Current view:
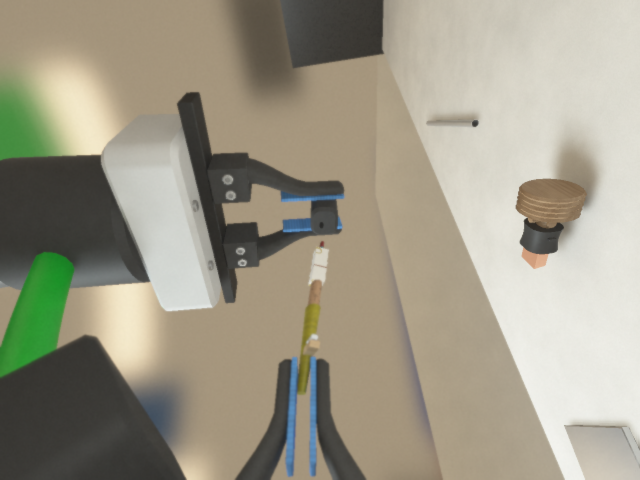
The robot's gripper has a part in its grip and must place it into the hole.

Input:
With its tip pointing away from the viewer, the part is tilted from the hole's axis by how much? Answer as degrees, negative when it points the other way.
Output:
-15

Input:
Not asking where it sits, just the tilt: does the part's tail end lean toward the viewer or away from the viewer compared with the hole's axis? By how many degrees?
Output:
away, 15 degrees

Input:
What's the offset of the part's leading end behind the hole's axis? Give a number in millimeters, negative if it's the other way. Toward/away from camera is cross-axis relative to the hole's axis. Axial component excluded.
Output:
-2

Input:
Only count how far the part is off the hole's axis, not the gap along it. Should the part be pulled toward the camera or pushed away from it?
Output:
pushed

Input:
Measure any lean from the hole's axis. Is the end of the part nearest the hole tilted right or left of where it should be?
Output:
right

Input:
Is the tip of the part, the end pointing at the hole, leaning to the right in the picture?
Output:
Yes

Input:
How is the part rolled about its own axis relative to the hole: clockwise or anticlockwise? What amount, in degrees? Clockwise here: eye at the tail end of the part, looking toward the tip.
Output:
Can't tell exactly from this view: somewhere between 28 degrees clockwise and 11 degrees anticlockwise. I'd look again from closer, or from another side.

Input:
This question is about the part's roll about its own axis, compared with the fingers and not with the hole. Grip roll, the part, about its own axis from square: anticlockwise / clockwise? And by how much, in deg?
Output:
Can't tell exactly from this view: somewhere between 38 degrees clockwise and 1 degree anticlockwise. I'd look again from closer, or from another side.
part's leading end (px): [322, 243]
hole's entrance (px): [321, 225]
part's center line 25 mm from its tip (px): [315, 291]
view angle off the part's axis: 53 degrees
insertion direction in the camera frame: [-0.01, -0.60, 0.80]
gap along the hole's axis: 17 mm
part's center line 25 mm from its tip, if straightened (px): [323, 281]
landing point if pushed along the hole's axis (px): [321, 222]
